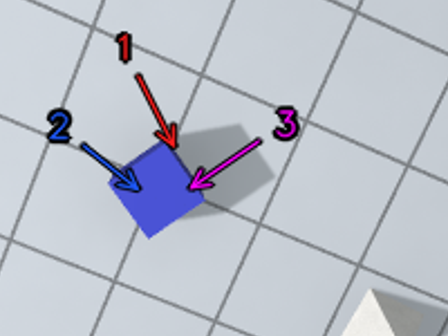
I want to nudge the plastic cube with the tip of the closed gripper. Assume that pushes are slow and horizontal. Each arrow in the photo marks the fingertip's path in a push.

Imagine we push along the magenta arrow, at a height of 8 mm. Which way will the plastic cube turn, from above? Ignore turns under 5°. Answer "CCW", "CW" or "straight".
CW
